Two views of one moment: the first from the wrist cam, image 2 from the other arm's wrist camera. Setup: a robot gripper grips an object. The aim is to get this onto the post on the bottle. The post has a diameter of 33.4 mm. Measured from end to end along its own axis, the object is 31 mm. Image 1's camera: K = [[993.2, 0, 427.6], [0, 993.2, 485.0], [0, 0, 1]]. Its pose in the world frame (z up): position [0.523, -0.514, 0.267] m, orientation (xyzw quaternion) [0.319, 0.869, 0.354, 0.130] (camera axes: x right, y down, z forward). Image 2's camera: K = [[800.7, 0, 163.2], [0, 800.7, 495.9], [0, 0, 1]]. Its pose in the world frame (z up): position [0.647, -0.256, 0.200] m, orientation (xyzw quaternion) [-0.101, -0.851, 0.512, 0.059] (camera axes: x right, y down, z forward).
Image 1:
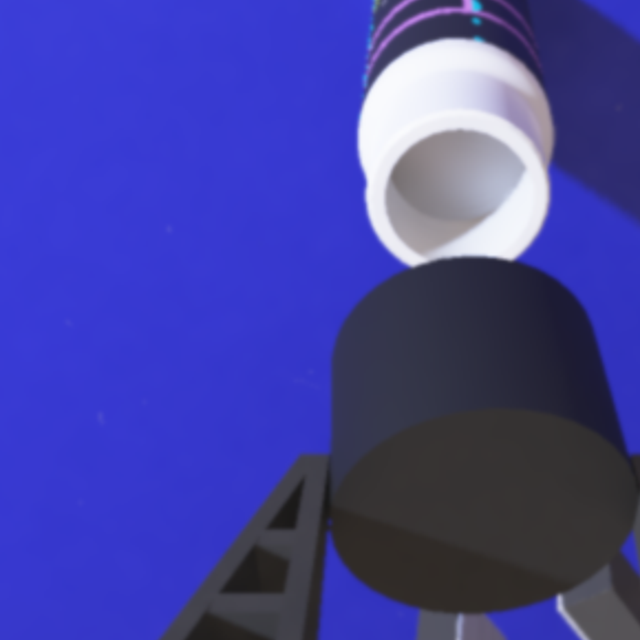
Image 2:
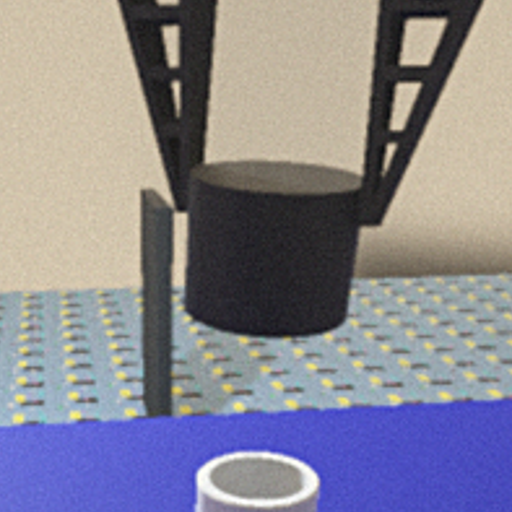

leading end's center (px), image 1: (464, 366)
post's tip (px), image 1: (458, 200)
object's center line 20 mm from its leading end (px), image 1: (476, 460)
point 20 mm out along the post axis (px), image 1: (461, 259)
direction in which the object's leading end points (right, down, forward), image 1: [-0.06, -0.73, 0.68]
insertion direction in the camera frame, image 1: [0.00, -0.70, 0.72]
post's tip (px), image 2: (257, 477)
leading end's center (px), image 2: (264, 310)
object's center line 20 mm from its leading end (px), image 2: (272, 226)
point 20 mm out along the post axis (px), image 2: (261, 409)
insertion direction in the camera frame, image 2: [0.00, 0.88, 0.47]
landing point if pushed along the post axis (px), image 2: (254, 480)
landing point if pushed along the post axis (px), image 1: (457, 211)
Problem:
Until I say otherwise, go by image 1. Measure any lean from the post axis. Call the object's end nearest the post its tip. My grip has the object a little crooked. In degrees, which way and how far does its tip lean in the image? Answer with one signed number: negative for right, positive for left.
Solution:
3°
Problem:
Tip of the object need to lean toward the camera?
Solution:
No
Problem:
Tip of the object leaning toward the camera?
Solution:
Yes
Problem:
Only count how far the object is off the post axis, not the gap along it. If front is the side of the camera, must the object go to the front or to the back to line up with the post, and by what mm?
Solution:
To the front, 2.1 mm.
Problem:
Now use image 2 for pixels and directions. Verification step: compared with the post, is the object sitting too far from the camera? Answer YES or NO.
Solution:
NO
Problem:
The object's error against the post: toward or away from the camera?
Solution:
Toward
